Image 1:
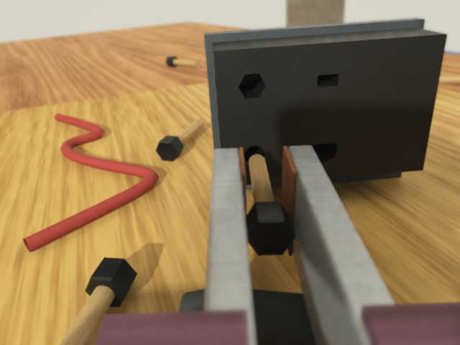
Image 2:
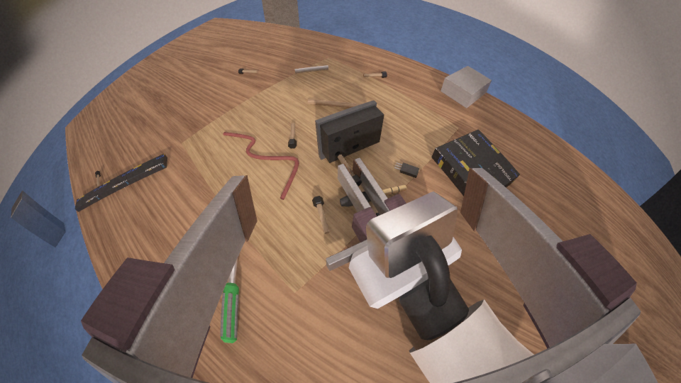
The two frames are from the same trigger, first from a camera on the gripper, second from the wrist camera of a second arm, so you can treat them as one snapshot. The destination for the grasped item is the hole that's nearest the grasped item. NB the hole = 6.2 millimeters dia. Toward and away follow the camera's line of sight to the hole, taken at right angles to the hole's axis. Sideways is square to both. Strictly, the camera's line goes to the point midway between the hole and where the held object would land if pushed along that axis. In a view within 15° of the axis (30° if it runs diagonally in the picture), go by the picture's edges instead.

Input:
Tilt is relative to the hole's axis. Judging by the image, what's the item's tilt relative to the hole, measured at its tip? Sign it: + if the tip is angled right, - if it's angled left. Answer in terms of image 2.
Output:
2°
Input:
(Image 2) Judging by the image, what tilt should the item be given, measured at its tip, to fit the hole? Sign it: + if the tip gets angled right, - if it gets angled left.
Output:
-2°
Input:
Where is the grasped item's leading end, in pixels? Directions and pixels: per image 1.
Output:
(256, 161)
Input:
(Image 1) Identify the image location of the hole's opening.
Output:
(254, 156)
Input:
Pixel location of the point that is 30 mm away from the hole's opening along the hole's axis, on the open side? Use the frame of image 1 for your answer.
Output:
(269, 207)
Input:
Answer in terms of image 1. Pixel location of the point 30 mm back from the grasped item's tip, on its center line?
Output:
(267, 218)
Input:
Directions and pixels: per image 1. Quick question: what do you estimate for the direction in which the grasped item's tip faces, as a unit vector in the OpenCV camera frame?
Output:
[-0.01, -0.45, 0.89]
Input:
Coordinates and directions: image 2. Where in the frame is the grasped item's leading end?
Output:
(339, 156)
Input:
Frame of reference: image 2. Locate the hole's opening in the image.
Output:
(337, 153)
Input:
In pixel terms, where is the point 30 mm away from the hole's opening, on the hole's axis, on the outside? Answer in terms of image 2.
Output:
(352, 174)
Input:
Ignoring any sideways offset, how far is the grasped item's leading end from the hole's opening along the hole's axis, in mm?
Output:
3.9 mm
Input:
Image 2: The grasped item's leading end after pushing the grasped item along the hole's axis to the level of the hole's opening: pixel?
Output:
(338, 153)
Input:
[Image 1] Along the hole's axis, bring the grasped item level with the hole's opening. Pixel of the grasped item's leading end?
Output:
(255, 156)
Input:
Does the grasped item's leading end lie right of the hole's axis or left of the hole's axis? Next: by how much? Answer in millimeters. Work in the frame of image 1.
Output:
Right, 0.1 mm
